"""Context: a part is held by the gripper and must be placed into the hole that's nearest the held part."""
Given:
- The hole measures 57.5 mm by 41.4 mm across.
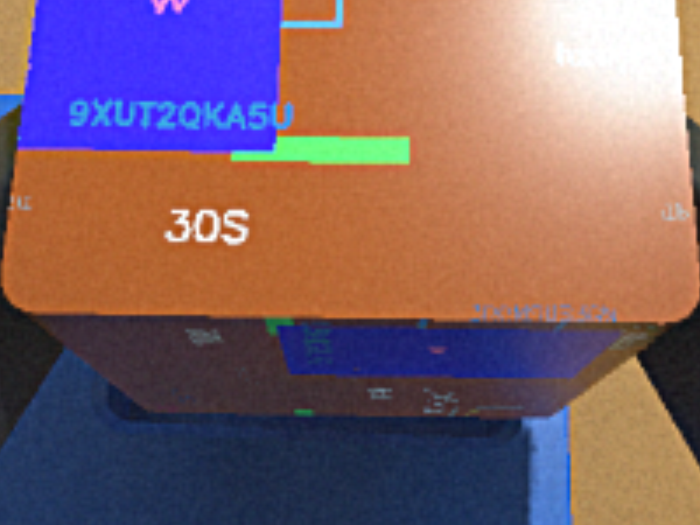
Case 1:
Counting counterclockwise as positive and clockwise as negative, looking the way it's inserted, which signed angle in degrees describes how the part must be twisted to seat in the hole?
-1.6°

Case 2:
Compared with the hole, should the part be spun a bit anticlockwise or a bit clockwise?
clockwise

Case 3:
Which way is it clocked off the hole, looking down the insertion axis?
Counterclockwise

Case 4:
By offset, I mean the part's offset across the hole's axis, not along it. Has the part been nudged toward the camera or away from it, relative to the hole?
Toward it

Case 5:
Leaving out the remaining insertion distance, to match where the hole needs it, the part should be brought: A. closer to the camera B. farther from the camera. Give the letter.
B

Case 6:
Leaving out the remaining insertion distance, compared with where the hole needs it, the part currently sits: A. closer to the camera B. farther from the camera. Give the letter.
A

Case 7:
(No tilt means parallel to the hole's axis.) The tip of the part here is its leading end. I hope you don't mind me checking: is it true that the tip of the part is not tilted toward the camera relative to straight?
Yes

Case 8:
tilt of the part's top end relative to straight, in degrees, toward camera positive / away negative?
+2.0°

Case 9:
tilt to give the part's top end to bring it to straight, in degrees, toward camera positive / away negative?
-2.0°

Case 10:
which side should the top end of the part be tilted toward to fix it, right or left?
right

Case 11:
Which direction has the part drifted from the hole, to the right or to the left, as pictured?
It has drifted to the right.

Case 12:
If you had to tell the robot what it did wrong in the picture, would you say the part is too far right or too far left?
I'd say it's too far right.

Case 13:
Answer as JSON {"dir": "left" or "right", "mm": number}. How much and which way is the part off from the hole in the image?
{"dir": "right", "mm": 5}
